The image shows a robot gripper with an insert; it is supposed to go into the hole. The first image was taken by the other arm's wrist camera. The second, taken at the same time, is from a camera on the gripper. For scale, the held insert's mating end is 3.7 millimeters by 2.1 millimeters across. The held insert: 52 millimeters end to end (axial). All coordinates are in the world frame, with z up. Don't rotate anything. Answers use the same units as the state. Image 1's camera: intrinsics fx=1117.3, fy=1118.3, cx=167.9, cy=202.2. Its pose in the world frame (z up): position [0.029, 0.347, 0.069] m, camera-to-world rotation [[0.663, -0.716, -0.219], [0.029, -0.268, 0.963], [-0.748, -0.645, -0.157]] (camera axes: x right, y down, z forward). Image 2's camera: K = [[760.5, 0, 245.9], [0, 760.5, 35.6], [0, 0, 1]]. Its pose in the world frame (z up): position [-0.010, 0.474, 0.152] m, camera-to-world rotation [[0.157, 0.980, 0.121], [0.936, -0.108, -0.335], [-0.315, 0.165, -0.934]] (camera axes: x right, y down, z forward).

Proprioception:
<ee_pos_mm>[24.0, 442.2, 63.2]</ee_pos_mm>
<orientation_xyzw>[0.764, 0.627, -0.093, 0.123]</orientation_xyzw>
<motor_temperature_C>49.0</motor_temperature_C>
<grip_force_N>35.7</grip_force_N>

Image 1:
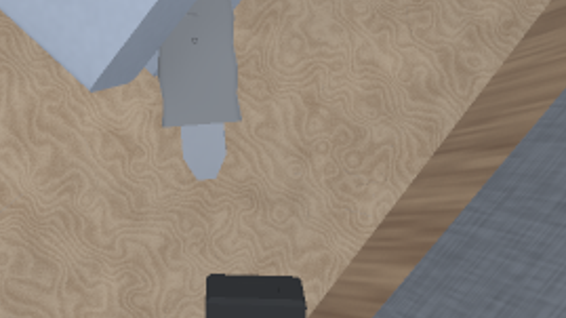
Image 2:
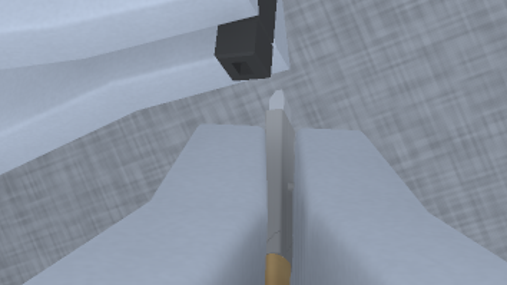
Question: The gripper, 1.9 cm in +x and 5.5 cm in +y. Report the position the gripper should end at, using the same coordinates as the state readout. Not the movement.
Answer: [43.0, 497.2, 63.2]

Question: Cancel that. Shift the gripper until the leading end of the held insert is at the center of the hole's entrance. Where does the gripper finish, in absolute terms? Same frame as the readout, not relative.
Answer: [21.3, 434.4, 55.5]
